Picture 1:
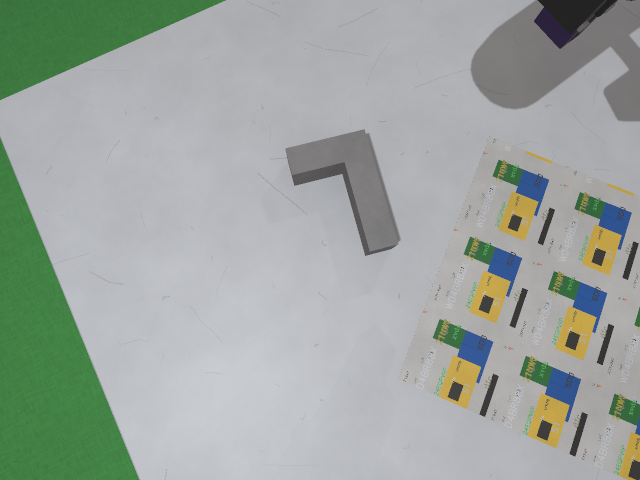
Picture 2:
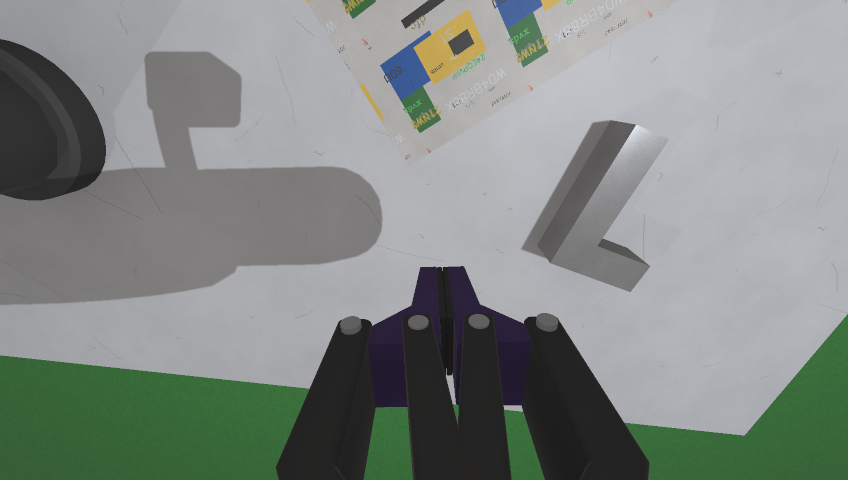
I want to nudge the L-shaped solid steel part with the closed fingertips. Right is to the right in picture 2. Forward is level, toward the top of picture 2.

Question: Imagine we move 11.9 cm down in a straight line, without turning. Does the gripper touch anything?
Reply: No
